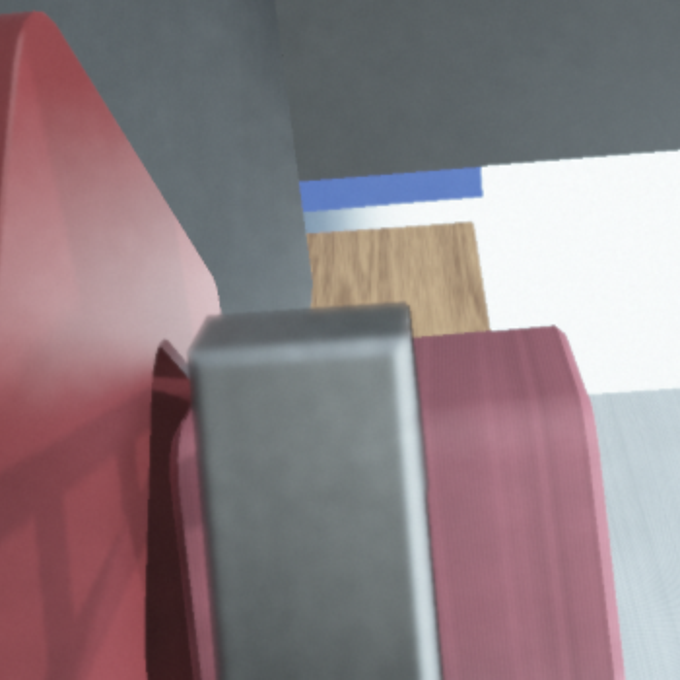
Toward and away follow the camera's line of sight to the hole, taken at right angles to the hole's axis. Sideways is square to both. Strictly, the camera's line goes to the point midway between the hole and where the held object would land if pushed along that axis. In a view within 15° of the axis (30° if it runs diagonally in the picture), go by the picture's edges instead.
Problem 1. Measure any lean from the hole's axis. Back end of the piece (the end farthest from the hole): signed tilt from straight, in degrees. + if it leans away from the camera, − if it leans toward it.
-2°
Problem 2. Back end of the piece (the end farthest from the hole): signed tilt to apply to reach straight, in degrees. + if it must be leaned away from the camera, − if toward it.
2°
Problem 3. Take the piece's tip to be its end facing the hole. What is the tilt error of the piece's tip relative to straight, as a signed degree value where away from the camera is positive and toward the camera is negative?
+2°
